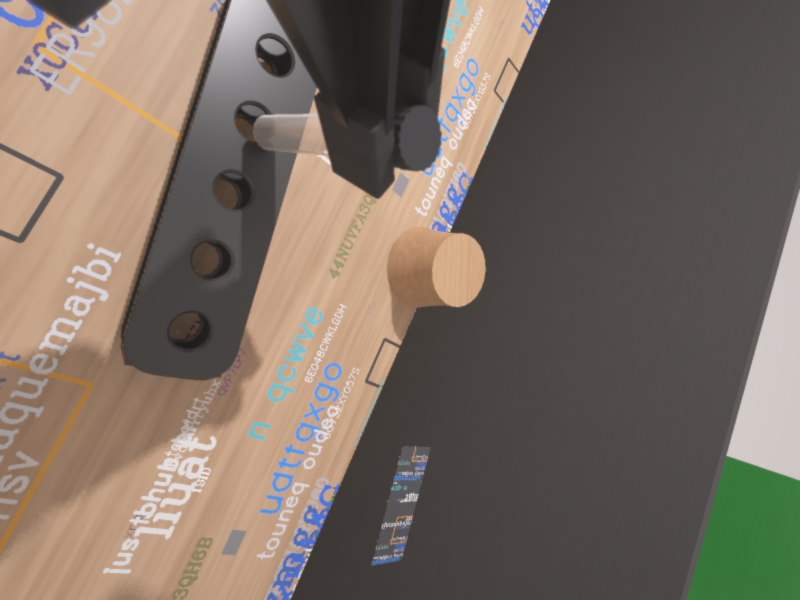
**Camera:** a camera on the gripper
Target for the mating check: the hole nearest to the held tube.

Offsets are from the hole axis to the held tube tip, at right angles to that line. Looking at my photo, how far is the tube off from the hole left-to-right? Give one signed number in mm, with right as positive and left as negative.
+2.8 mm
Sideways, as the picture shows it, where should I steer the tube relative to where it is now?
Further left
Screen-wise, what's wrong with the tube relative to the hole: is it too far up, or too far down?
It's too far down on the screen.
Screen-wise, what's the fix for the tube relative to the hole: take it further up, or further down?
Take it further up on the screen.
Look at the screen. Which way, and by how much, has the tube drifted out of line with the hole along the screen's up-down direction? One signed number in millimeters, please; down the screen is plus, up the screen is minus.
+5.9 mm
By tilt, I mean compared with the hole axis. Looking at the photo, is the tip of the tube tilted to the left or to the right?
To the left.
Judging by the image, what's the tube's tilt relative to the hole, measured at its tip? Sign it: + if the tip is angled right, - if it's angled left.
-9°
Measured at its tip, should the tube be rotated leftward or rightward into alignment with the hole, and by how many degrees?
Rightward, 9°
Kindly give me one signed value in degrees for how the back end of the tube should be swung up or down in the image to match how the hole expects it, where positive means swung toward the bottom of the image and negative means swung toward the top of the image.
-11°
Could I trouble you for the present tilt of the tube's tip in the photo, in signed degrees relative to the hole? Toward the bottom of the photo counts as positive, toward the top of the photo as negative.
-11°
